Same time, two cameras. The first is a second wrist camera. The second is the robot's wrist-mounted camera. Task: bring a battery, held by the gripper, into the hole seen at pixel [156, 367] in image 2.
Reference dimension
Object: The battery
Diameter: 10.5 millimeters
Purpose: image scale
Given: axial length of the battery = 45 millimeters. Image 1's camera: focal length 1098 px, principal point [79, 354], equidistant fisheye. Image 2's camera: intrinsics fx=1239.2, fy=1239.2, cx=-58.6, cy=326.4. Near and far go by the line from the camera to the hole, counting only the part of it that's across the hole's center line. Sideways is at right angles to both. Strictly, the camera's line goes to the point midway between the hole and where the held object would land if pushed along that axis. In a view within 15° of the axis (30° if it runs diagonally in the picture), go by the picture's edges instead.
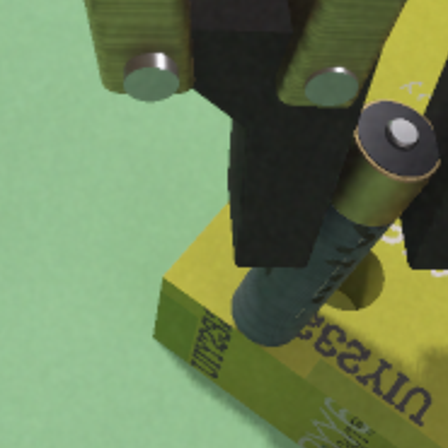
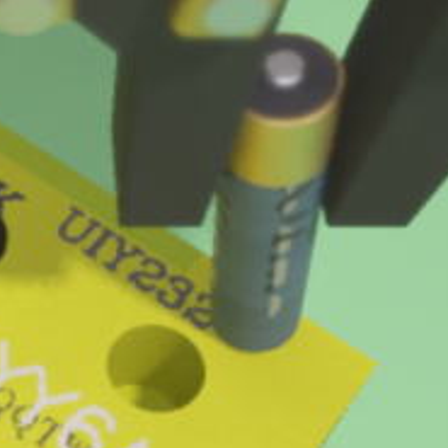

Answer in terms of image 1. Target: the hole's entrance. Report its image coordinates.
[345, 273]
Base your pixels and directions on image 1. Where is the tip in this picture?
[266, 313]
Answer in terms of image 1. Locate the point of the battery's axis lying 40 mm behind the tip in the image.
[384, 158]
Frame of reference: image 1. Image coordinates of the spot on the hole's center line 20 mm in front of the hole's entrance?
[379, 204]
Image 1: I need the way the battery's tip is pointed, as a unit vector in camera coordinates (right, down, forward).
[-0.17, 0.38, 0.91]
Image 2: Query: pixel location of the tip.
[254, 314]
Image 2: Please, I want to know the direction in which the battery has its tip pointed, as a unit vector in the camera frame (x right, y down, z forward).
[0.16, 0.47, 0.87]
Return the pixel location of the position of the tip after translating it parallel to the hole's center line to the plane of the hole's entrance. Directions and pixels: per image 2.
[252, 318]
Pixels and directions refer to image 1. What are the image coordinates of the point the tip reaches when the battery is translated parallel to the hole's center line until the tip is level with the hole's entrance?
[265, 315]
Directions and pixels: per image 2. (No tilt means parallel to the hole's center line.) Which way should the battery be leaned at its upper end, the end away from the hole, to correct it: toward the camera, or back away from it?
Back away from it
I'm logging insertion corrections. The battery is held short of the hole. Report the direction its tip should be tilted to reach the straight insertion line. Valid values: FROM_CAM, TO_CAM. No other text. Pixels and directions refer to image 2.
TO_CAM
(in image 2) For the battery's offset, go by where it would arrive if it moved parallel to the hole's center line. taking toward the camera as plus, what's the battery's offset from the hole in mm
-11.1 mm
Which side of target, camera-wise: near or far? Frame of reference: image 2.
Far.
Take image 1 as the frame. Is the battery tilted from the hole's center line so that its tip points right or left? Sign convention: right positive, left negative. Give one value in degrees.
-8
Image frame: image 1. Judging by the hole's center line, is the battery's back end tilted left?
No
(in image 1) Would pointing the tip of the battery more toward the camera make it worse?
Yes
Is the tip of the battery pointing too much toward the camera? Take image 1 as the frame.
Yes
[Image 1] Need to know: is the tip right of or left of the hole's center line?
Left
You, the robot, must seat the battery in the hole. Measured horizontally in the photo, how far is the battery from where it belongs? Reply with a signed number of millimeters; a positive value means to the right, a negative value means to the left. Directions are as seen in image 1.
-7.9 mm
